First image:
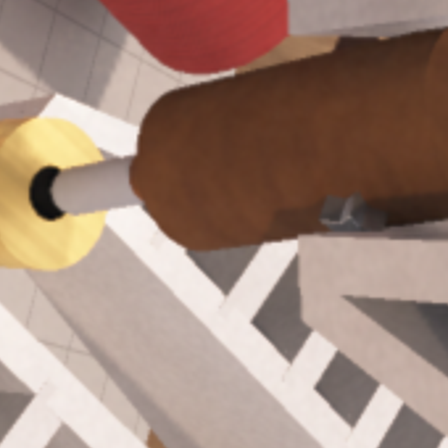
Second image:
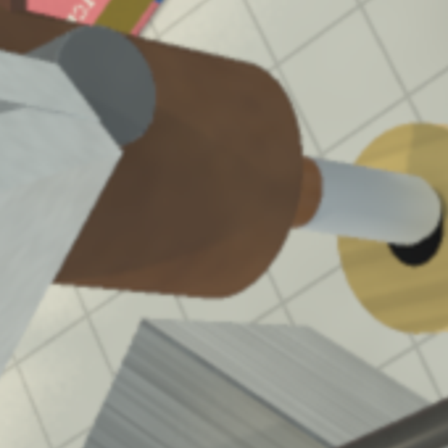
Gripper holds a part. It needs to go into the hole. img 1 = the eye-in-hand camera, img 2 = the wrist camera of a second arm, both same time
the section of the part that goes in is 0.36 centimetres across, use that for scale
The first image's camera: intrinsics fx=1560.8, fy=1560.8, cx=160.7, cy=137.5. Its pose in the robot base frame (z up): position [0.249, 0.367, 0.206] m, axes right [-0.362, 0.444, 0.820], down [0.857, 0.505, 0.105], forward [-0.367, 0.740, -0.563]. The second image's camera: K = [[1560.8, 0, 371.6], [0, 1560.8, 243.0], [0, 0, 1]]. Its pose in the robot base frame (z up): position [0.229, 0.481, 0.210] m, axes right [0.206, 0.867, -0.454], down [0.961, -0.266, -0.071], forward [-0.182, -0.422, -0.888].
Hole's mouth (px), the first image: [51, 193]
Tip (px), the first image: [66, 192]
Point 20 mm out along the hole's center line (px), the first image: [250, 192]
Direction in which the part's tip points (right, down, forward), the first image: [-0.69, 0.14, 0.71]
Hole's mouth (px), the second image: [414, 228]
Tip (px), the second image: [421, 212]
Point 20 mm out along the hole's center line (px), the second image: [111, 225]
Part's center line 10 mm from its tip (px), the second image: [276, 188]
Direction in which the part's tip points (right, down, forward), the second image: [0.71, 0.10, 0.70]
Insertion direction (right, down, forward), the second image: [0.66, 0.00, 0.75]
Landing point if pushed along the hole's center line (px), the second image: [425, 212]
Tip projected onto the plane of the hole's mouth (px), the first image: [63, 192]
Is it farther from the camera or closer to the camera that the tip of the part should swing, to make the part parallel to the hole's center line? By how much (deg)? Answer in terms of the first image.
1° farther
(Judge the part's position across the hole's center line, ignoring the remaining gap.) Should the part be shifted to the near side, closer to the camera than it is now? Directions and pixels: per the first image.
Yes
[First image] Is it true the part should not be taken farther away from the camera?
Yes
